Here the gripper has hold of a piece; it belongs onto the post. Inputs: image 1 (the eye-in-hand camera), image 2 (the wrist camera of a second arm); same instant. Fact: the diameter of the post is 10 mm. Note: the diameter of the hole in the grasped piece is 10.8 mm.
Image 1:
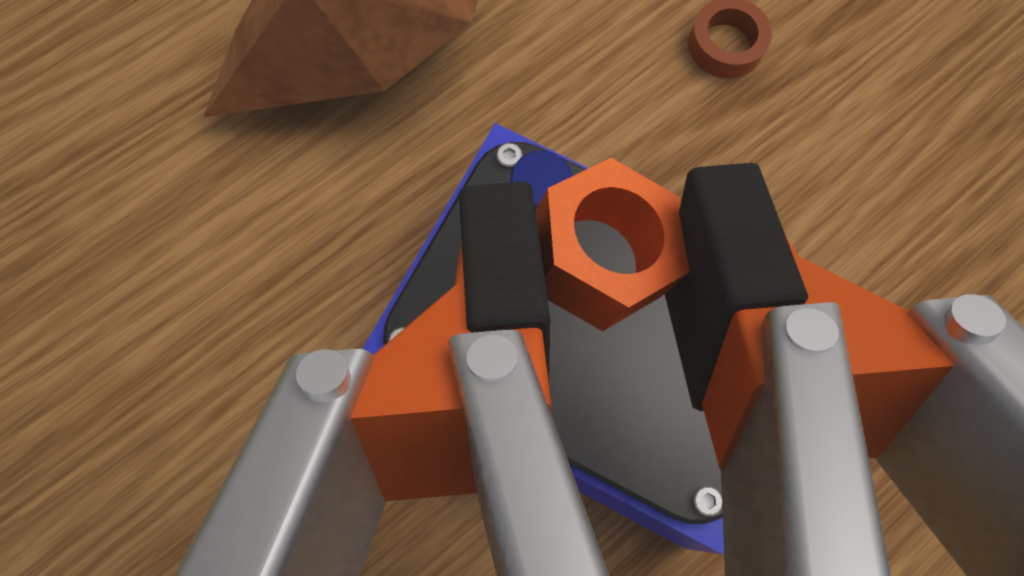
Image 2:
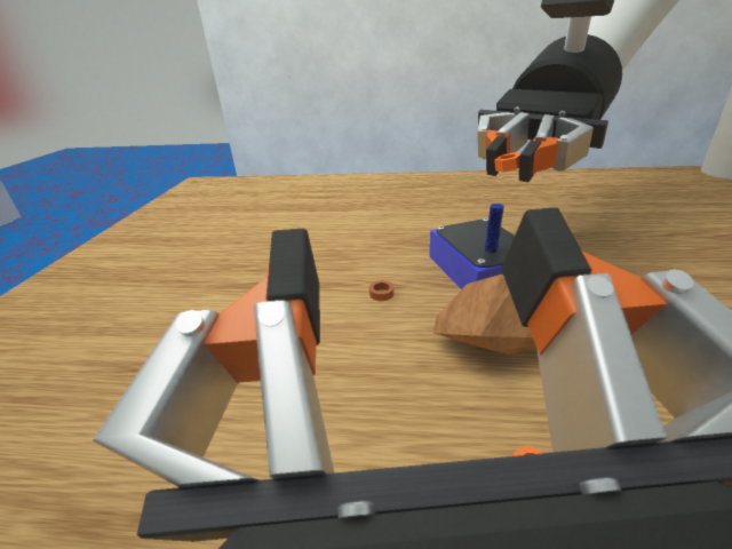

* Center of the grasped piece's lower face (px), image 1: (594, 260)
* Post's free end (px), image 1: (541, 178)
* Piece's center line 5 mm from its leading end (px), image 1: (608, 242)
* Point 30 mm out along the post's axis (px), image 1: (558, 71)
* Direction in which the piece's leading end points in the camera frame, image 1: [-0.23, 0.37, 0.90]
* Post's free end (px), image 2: (497, 205)
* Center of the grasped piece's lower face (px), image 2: (509, 168)
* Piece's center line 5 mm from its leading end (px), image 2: (508, 161)
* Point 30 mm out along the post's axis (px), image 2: (502, 163)
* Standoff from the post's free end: 21 mm
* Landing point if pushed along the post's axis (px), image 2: (505, 196)
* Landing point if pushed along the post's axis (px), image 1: (575, 306)
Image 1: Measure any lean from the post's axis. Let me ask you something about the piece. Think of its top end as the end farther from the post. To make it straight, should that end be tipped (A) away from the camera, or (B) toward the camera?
B
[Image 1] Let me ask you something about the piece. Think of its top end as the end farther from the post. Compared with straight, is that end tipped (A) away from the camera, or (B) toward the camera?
A
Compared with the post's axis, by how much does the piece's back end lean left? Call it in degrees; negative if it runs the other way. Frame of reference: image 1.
-10
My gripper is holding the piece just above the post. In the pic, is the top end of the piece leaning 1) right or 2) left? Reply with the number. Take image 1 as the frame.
1
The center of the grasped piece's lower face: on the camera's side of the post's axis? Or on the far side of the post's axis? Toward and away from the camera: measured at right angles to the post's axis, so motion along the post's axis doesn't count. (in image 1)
Camera's side
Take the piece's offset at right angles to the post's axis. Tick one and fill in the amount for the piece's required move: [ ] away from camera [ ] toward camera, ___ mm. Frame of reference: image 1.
Away from camera, 19 mm
